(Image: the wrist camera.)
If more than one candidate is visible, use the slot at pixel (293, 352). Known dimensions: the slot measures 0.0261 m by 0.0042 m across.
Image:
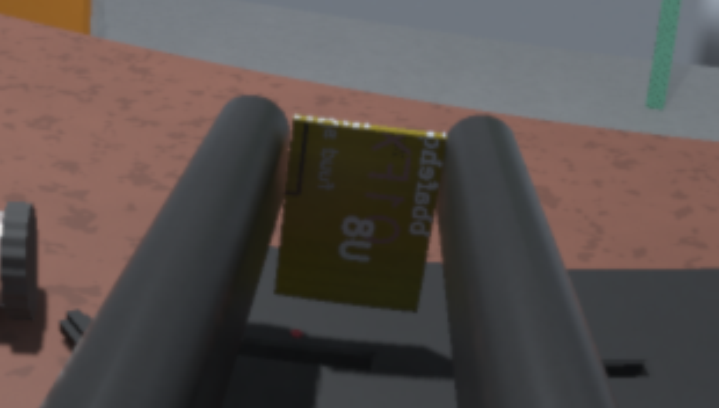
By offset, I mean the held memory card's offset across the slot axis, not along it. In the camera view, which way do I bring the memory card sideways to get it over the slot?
To the left

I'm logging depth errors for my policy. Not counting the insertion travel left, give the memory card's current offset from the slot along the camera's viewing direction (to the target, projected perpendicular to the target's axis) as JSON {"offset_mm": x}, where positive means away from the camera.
{"offset_mm": 6.3}

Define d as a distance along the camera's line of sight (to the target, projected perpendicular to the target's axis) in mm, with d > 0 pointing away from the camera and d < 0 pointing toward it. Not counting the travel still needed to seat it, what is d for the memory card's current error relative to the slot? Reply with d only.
6.3

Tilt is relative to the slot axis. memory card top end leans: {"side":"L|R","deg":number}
{"side":"R","deg":2}
